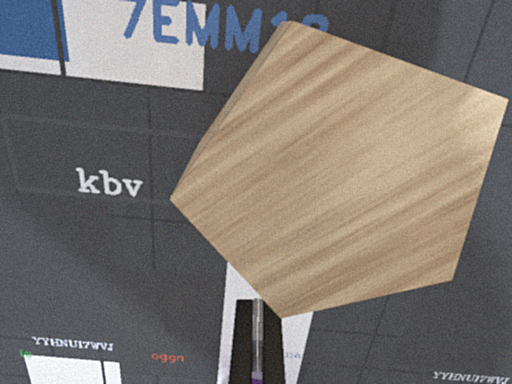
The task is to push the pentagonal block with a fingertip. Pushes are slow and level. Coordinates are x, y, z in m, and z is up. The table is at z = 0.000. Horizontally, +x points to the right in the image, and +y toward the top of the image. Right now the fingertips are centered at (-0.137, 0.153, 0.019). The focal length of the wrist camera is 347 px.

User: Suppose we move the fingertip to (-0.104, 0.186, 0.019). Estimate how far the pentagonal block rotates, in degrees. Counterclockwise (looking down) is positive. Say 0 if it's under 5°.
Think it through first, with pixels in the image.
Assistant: The push goes from (258, 313) to (369, 232).
In the image, it goes mostly right.
The center of mass is at (323, 166).
The push's line passes below the center of mass.
Pushing right, below the center of mass, turns it counterclockwise.
Answer: 25
